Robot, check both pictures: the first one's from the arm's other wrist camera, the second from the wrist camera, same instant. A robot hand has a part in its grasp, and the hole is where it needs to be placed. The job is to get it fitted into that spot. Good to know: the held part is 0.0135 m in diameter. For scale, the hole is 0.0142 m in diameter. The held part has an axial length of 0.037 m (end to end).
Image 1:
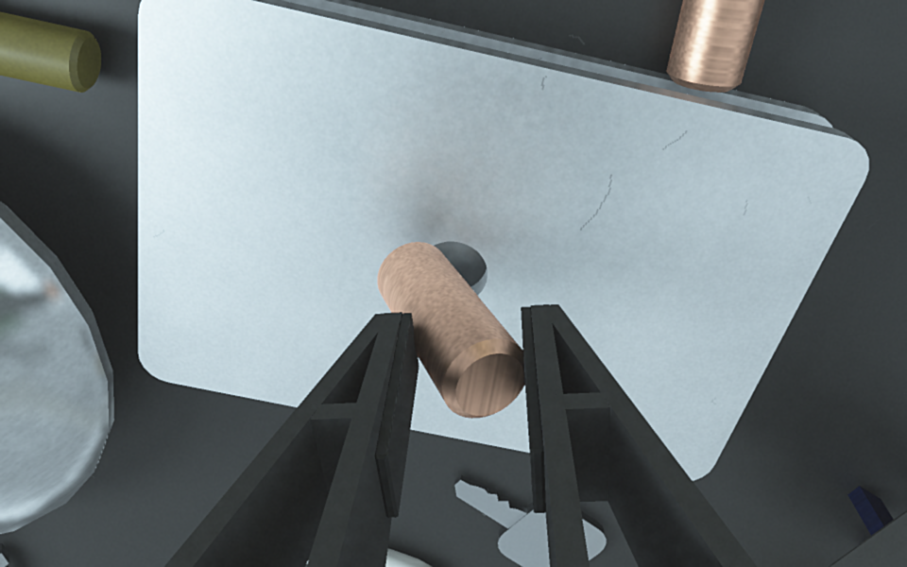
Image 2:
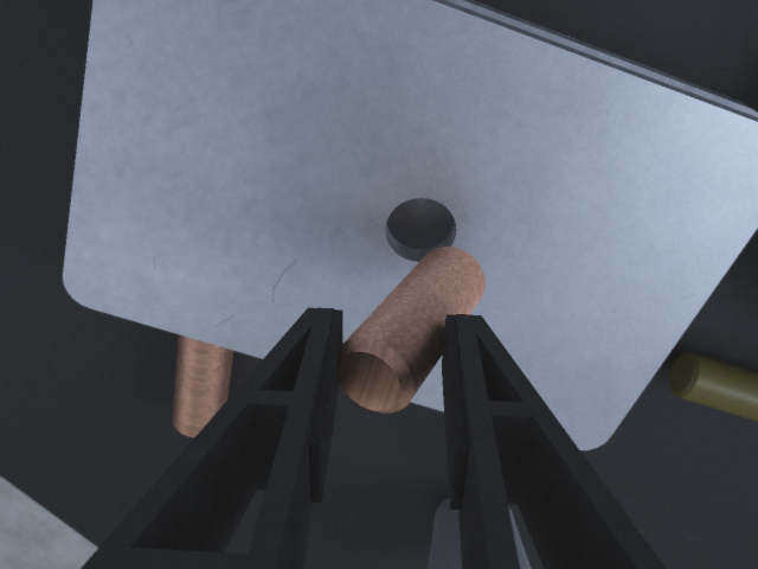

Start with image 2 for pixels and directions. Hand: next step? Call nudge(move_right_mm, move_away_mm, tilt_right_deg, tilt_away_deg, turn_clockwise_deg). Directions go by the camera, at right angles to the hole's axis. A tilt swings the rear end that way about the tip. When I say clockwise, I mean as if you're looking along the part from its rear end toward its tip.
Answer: nudge(-6.1, -6.0, 23, 4, 0)
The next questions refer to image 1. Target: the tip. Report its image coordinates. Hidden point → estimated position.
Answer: [410, 272]
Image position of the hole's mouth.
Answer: [451, 273]
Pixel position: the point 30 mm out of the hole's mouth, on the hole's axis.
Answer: [443, 363]
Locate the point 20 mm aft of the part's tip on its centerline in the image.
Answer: [448, 325]
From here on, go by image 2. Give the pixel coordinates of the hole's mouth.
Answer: [420, 230]
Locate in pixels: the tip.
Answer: [454, 275]
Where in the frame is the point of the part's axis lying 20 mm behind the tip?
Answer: [413, 325]
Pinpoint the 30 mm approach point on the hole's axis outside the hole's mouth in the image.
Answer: [422, 313]
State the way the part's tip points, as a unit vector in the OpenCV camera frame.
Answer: [0.43, -0.44, 0.79]
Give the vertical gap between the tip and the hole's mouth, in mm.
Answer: 8.2
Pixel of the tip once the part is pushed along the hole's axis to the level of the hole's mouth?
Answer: [452, 255]
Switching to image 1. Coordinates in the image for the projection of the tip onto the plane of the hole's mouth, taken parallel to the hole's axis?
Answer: [414, 252]
